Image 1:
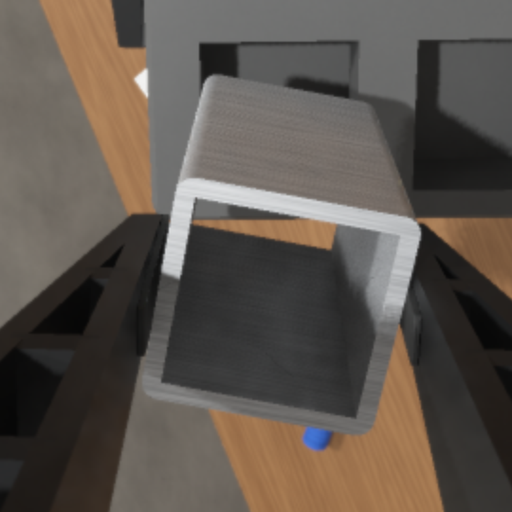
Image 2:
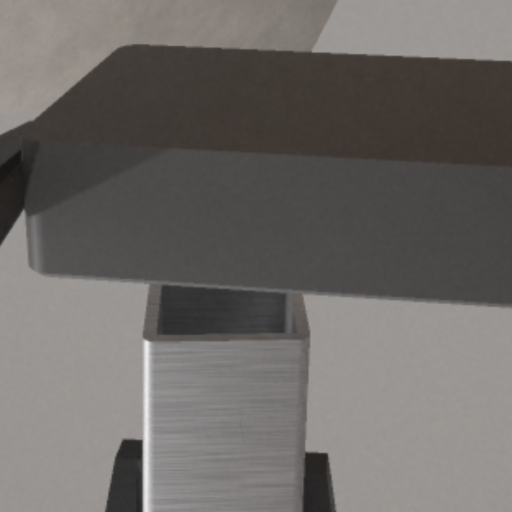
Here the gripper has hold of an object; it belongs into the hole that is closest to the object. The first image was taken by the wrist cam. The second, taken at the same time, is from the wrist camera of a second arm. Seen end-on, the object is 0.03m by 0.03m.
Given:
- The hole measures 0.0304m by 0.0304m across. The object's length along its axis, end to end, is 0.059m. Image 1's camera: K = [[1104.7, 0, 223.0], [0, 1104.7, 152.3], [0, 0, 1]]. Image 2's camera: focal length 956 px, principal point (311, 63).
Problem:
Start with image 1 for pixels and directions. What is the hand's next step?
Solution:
Tilt the object's back end 2.1 degrees to the far side, pivoting on its tip. Twist it 11.3 degrees counterclockwise, as seen from its back end. Move the object 1.4 mm right and 2.7 mm to the near side. Then slide it straight in.
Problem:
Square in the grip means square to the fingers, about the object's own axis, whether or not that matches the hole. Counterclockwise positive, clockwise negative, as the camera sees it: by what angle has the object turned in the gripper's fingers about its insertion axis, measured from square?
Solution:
-9.2°
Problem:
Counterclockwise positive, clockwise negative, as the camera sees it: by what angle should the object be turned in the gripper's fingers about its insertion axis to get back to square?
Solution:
9.2°
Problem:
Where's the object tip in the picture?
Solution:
(275, 170)
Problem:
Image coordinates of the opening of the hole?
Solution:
(279, 118)
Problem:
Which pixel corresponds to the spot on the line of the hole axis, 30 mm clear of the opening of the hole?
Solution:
(283, 168)
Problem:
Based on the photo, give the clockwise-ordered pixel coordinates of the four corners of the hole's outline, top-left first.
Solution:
(199, 42), (359, 40), (356, 191), (202, 192)
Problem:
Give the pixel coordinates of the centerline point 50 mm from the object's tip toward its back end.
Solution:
(277, 281)
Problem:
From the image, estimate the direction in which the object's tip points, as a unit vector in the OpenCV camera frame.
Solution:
[0.04, -0.28, 0.96]
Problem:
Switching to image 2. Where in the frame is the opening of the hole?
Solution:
(229, 196)
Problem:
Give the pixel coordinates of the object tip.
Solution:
(226, 300)
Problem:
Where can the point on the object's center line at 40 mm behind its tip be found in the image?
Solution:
(222, 481)
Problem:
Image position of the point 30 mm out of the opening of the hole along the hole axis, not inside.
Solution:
(229, 341)
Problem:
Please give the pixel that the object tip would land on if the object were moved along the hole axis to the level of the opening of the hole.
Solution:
(225, 189)
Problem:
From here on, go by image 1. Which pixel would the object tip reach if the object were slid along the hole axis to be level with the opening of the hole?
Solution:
(272, 132)
